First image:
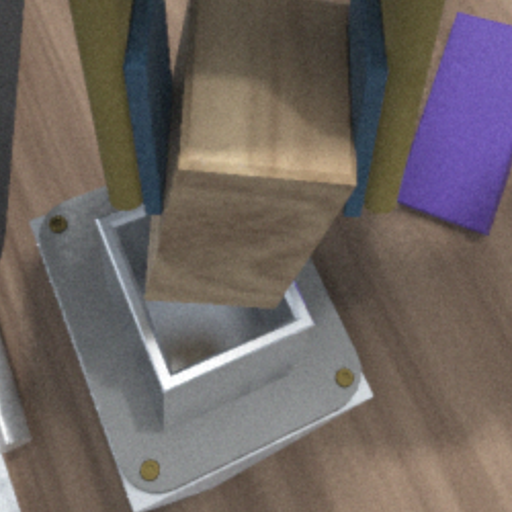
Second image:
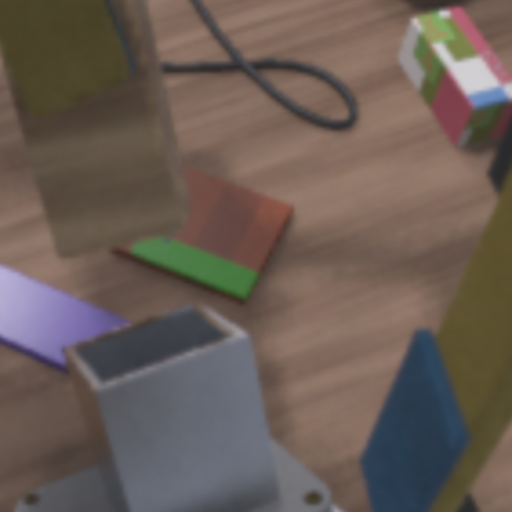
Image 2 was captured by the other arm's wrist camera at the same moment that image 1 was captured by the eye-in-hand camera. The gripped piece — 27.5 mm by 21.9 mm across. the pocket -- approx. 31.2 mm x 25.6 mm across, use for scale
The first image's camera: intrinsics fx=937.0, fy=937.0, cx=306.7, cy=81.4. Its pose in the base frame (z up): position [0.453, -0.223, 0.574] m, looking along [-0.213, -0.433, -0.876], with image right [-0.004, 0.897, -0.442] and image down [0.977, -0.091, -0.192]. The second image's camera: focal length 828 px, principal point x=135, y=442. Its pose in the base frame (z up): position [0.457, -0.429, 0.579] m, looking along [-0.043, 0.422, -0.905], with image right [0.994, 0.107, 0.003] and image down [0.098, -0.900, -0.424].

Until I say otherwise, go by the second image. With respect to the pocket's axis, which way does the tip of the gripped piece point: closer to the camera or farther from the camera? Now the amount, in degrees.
Closer, 5 degrees
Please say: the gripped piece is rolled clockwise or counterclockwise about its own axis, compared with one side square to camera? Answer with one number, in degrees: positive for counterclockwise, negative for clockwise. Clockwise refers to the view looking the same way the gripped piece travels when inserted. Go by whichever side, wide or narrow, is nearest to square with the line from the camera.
-11
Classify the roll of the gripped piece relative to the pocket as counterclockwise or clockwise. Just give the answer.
Clockwise
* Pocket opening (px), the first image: x=204, y=270
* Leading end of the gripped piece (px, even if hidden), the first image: x=213, y=229
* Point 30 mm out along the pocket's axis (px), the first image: x=211, y=214
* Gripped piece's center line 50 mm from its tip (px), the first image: x=267, y=87
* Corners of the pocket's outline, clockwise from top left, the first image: x=114, y=225, x=232, y=180, x=295, y=316, x=172, y=371
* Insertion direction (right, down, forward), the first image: [-0.13, 0.49, 0.86]
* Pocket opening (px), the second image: x=150, y=341
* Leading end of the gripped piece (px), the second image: x=128, y=236
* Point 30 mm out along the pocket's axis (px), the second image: x=119, y=216
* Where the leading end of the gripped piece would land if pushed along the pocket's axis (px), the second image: x=153, y=339
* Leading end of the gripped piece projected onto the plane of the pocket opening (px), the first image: x=207, y=274
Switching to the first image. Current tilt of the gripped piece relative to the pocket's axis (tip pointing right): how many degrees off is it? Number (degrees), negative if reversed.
-5
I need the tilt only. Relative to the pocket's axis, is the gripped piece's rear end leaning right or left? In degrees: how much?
Right, 5 degrees
